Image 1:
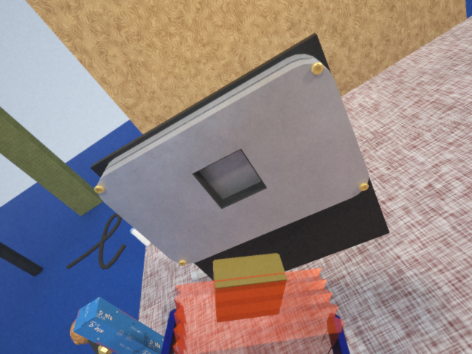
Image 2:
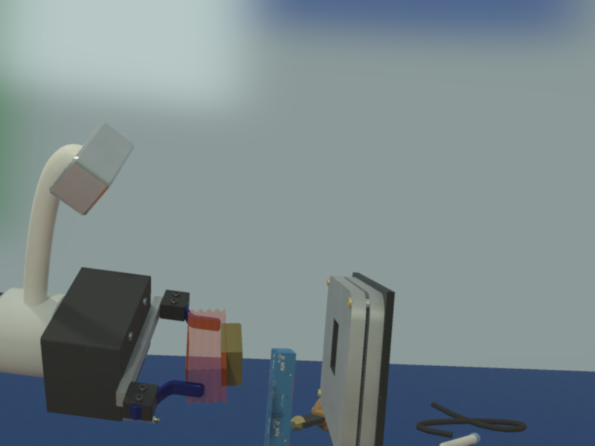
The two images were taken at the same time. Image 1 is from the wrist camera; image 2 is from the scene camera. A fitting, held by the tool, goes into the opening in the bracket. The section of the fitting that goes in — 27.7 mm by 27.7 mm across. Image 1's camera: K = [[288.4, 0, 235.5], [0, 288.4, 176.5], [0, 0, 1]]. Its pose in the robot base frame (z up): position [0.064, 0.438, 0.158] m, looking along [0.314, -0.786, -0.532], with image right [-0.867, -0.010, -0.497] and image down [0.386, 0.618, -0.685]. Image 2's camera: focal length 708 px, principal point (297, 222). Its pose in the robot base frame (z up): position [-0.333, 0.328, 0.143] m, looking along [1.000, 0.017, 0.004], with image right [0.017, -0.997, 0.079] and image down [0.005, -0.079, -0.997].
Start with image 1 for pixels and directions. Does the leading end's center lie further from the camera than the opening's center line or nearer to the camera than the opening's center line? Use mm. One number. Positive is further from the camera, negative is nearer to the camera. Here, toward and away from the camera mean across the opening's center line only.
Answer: 8.0
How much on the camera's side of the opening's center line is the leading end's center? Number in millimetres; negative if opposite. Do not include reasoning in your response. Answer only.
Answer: -8.0
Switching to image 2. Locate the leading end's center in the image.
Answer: (241, 353)
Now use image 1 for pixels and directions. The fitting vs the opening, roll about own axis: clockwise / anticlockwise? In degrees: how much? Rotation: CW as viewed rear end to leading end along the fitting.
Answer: Clockwise, 31°
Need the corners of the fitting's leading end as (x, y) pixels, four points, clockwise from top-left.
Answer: (214, 259), (276, 253), (270, 287), (215, 293)
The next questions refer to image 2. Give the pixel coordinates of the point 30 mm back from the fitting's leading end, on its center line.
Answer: (193, 355)
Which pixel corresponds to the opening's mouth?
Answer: (334, 346)
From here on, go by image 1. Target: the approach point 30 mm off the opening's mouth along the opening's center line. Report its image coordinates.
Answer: (232, 216)
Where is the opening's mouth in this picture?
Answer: (230, 181)
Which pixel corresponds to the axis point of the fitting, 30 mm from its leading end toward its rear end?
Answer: (258, 346)
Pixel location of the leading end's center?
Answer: (244, 274)
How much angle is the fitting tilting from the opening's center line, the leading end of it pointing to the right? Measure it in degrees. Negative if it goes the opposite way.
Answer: -6
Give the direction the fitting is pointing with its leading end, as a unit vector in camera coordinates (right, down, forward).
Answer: [-0.14, -0.62, 0.77]
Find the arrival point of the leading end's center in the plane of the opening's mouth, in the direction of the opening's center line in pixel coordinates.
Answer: (238, 191)
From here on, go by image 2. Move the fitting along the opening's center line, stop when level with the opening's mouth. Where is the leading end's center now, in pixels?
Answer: (333, 360)
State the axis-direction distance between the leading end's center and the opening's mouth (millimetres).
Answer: 58.5 mm
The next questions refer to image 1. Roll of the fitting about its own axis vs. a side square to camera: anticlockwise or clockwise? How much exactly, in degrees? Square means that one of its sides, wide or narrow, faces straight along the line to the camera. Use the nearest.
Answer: Clockwise, 9°
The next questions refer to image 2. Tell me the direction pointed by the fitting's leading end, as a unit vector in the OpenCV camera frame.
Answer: [0.99, -0.01, 0.11]
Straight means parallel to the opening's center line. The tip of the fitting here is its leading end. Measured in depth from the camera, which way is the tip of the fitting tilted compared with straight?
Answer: Away from the camera
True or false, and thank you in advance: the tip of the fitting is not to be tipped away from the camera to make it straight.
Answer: True
